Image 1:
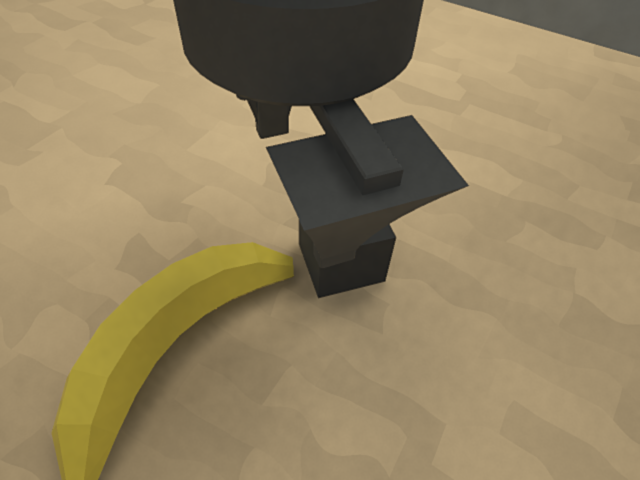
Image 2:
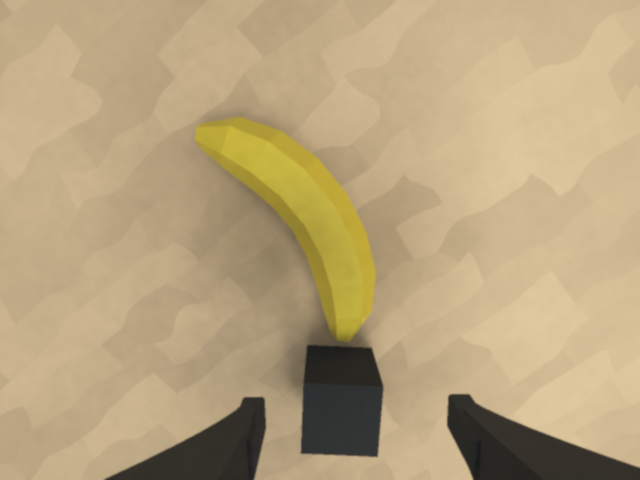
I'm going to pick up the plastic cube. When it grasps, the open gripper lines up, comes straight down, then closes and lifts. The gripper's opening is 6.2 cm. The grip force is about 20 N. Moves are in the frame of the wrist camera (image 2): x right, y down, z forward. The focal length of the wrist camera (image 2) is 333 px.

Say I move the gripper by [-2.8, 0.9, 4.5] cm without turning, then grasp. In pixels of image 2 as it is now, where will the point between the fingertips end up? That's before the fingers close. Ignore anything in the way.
[288, 381]

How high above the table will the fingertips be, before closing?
0.9 cm

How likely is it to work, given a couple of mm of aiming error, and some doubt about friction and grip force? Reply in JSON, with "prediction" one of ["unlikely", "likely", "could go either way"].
{"prediction": "unlikely"}

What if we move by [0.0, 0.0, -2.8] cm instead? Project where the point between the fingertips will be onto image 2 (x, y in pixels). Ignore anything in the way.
[367, 467]

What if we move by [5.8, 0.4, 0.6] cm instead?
[516, 413]

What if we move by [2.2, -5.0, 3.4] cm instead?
[396, 259]
